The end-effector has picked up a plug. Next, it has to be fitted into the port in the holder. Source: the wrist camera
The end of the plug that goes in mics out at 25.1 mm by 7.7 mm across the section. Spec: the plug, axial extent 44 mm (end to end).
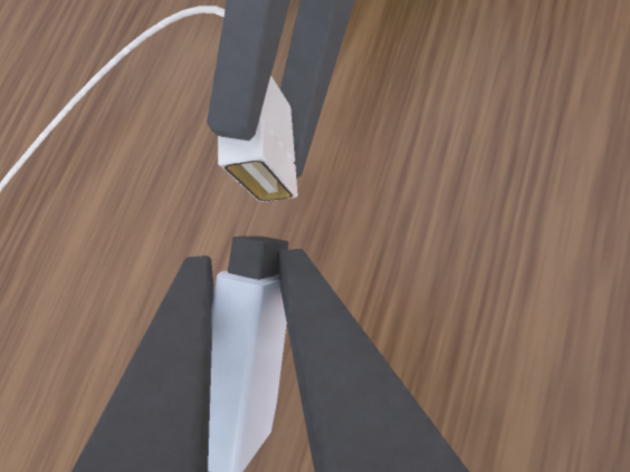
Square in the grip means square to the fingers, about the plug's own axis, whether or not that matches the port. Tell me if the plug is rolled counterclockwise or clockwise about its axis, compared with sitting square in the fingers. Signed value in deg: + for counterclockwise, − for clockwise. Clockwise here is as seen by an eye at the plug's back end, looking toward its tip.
18

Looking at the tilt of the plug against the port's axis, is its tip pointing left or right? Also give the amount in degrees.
Right, 11°

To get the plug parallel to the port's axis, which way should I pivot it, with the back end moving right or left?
Right

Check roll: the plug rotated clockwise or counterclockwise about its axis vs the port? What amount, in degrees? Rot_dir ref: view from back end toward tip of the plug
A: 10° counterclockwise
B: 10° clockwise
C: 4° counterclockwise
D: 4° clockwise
D

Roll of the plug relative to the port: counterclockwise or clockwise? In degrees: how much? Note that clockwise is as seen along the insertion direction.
Clockwise, 4°

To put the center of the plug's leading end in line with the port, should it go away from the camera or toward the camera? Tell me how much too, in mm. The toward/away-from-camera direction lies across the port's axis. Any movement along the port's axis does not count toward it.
Toward, 6 mm

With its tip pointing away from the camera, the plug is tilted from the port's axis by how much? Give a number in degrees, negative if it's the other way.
-18

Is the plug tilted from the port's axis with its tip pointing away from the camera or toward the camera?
Toward

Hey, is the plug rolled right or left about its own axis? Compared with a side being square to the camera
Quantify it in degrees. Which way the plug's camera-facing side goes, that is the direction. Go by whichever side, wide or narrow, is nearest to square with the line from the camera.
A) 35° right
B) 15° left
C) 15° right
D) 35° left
B

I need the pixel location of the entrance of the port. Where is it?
(260, 182)

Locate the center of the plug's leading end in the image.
(262, 238)

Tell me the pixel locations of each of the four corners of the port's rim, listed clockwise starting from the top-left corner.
(225, 166), (259, 160), (291, 196), (262, 200)

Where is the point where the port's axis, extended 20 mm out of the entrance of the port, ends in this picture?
(264, 268)

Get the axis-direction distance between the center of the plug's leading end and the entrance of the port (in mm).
12 mm

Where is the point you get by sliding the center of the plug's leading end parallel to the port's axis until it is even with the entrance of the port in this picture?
(261, 191)
